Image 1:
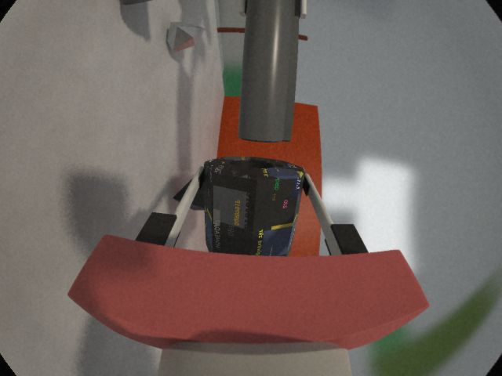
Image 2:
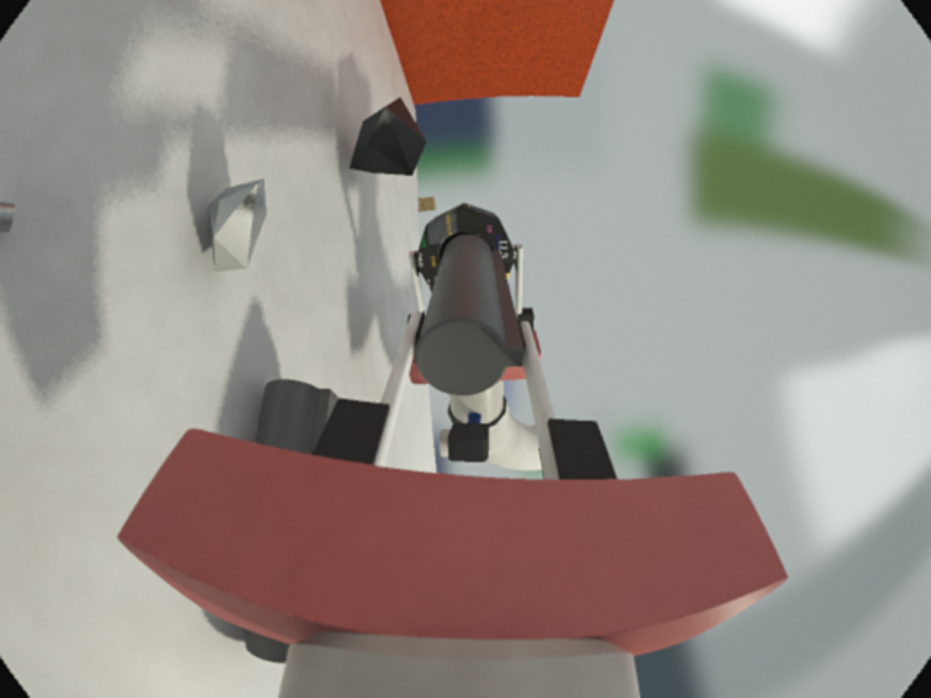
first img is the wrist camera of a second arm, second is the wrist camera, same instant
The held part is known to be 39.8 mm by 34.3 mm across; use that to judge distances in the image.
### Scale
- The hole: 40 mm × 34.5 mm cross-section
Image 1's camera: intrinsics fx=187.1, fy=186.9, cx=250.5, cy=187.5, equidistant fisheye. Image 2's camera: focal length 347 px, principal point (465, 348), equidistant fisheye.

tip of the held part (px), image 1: (260, 138)
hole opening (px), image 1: (252, 163)
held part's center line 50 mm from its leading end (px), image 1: (265, 74)
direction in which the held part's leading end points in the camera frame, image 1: [-0.06, 0.92, 0.39]
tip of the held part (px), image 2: (467, 257)
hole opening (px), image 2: (461, 254)
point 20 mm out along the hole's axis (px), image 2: (460, 259)
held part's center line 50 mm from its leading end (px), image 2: (466, 282)
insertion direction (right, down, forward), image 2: [0.02, -0.45, 0.89]
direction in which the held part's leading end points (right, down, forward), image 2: [0.02, -0.52, 0.85]
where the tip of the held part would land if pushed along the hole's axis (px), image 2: (468, 252)
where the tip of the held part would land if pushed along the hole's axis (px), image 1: (258, 163)
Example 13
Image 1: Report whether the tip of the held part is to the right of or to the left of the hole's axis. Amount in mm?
right, 4.8 mm
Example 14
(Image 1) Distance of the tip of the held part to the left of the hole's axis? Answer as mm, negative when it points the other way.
-4.8
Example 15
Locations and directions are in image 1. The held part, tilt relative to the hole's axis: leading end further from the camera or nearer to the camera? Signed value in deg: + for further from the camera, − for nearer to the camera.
5
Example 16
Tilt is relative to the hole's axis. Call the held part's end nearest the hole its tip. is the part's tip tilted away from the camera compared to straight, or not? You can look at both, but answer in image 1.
yes
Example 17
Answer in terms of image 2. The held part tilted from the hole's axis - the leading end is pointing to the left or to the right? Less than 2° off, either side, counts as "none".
none
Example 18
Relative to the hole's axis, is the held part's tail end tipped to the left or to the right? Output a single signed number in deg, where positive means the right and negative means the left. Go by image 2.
0
